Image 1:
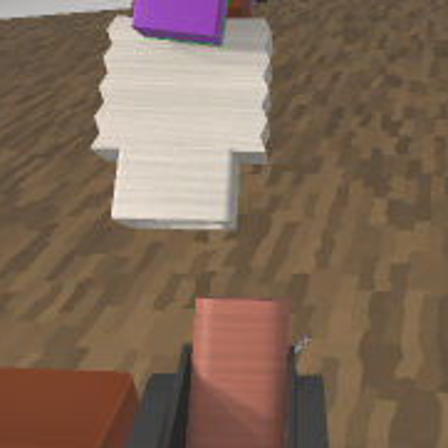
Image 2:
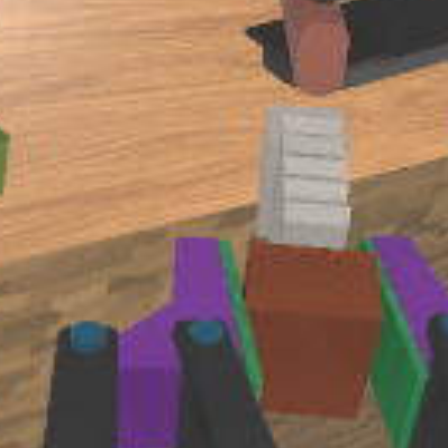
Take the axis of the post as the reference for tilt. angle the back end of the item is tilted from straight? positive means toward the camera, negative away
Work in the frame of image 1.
-4.0°
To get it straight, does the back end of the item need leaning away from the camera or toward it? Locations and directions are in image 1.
Toward the camera
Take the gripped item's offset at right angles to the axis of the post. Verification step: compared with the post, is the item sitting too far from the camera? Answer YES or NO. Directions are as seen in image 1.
YES
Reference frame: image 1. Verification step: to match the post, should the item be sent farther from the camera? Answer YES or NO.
NO
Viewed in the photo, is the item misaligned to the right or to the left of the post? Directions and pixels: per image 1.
Left
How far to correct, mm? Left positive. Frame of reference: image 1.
-12 mm
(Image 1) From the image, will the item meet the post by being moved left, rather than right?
No
